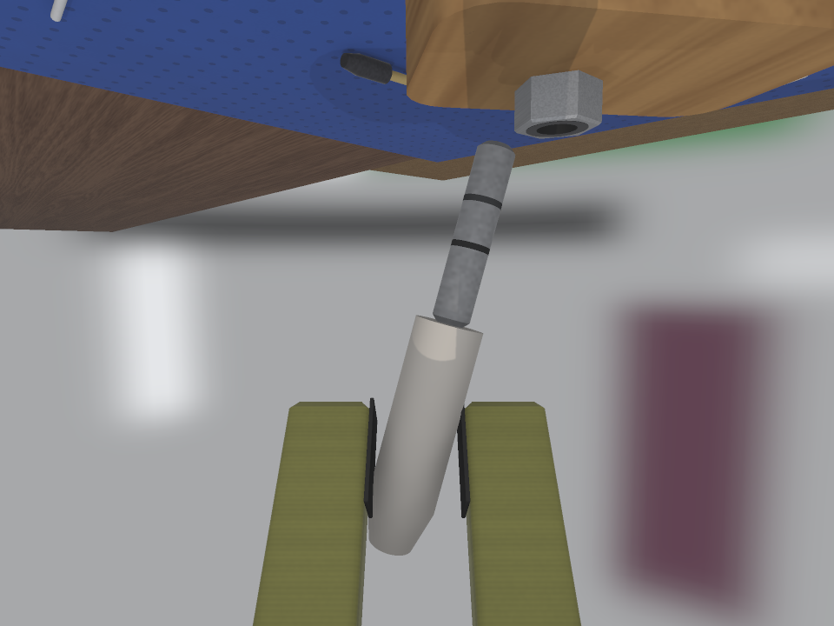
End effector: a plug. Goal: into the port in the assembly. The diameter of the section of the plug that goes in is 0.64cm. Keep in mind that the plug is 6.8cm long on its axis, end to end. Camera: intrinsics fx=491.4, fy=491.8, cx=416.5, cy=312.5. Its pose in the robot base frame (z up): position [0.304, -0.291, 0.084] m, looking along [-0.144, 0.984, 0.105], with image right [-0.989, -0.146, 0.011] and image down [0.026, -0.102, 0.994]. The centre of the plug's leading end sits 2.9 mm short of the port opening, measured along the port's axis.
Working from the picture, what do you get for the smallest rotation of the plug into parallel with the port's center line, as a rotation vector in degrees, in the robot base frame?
[-1, -16, 0]
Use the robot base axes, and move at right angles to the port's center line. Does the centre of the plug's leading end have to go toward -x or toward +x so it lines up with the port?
-x
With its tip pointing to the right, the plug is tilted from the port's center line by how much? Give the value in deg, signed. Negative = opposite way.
14
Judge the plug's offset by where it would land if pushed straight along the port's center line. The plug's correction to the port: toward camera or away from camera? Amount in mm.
Away from camera, 3.4 mm.
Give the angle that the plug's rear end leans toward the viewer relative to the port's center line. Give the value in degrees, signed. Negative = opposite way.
7
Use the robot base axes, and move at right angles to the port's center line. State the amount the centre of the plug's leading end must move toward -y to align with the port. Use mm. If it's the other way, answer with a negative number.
0.2
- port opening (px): (556, 129)
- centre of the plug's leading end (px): (497, 146)
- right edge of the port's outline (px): (577, 127)
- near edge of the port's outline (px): (558, 123)
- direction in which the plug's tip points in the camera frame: [0.26, -0.97, -0.04]
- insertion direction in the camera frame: [-0.01, -0.99, -0.10]
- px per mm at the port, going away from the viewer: 1.6
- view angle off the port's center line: 76°
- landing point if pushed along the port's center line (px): (497, 127)
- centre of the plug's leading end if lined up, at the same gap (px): (556, 147)
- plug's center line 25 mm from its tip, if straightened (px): (496, 299)
